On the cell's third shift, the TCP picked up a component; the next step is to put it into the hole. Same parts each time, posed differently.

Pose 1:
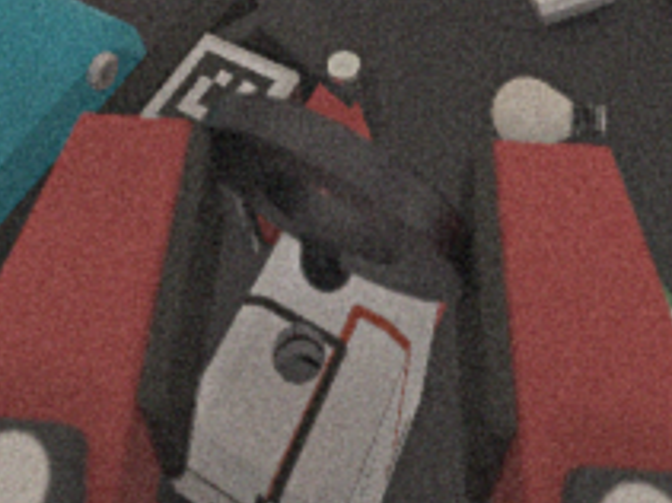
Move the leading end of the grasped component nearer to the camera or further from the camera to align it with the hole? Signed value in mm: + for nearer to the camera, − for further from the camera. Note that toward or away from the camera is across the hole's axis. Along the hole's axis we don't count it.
2
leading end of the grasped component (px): (327, 262)
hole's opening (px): (298, 353)

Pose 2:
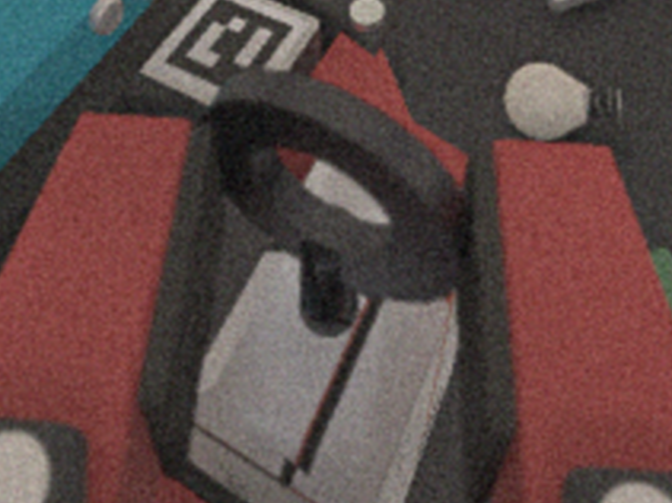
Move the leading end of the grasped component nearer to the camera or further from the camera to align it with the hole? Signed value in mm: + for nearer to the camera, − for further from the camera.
0
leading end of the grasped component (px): (329, 296)
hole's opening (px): (329, 303)

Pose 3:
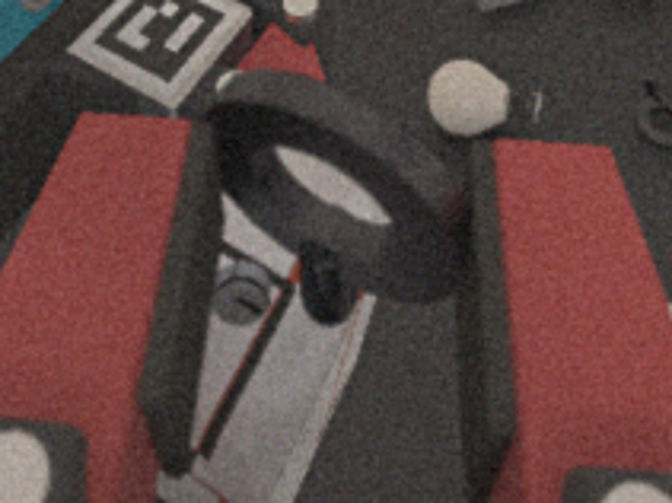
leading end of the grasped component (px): (329, 296)
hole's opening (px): (241, 293)

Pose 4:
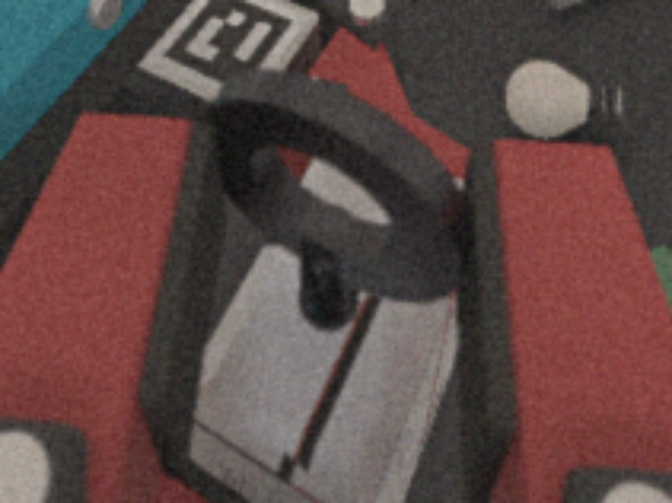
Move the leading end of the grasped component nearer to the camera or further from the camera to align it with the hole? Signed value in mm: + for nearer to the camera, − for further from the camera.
0
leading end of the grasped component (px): (329, 296)
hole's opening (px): (328, 297)
